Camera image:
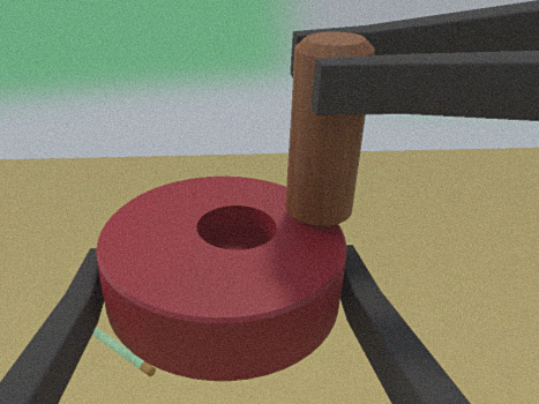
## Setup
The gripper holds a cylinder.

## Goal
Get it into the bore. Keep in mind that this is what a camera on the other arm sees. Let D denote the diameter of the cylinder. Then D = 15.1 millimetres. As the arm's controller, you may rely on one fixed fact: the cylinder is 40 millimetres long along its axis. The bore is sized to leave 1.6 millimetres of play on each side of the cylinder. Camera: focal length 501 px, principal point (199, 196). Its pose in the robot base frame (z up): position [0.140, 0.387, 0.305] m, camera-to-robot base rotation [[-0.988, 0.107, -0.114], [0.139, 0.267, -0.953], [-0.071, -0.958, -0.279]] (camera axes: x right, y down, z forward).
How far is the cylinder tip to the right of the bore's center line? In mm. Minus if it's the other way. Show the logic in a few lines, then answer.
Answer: Tip at (317, 214), bore at (236, 226)
Gap along the axis ≈ 0.6 mm
Pushed straight in, it lands at (317, 216)
Its miss has a component of 80.5 px right
Scale that way ≈ 4.36 px/mm
Offset = 80.5 / 4.36 = 18.5 mm
=> +18.5
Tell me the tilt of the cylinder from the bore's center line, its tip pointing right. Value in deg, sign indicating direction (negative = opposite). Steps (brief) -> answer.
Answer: Tip at (317, 214)
30 mm back along its center line: (330, 89)
If it were straight, that would be at (330, 89)
The difference has a component of 0.0 px left
At about 5.05 px/mm, that's 0.0 / 5.05 = 0.0 mm
Its back end leans asin(0.0 / 30) = 0° that way
=> 0
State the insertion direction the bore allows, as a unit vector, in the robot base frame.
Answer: [0.00, -0.24, -0.97]
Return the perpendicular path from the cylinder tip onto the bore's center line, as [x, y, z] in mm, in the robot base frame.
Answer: [19.4, 0.0, 0.0]
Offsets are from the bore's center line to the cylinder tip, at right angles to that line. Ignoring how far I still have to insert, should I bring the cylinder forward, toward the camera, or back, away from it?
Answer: I should bring it forward.
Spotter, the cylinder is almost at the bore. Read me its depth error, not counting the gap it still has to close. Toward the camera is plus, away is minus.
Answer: -6.0 mm
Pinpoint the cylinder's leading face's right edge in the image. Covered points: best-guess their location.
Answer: (342, 215)
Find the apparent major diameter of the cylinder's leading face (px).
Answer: 49 px
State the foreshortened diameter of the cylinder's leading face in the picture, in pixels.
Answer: 25 px
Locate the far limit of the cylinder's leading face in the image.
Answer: (316, 202)
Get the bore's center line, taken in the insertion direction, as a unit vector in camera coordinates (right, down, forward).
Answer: [0.04, 0.86, 0.50]
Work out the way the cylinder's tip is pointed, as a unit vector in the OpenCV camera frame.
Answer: [0.04, 0.86, 0.50]
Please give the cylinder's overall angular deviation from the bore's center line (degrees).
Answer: 0°
